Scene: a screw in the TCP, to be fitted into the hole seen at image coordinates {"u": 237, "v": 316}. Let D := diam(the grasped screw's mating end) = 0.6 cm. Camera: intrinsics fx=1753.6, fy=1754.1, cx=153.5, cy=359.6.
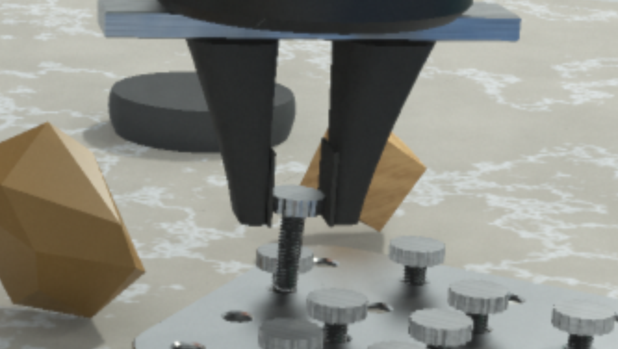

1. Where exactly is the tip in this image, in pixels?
(285, 287)
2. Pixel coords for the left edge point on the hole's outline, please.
(222, 315)
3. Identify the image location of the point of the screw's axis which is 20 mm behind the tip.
(294, 207)
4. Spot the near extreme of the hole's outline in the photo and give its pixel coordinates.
(237, 321)
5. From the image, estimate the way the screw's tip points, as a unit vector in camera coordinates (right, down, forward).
[-0.08, 0.93, 0.35]
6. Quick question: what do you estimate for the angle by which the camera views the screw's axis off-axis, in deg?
72.1°
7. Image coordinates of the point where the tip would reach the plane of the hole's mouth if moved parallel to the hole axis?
(283, 314)
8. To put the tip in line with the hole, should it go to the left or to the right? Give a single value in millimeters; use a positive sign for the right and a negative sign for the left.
-11
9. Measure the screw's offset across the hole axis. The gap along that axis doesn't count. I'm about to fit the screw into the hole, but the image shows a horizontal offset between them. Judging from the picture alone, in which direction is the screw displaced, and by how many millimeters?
Right, 11 mm.
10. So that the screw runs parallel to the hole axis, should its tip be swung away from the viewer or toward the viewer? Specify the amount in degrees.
away, 0.6°
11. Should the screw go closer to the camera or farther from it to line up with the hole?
Closer
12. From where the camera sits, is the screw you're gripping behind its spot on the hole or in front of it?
Behind
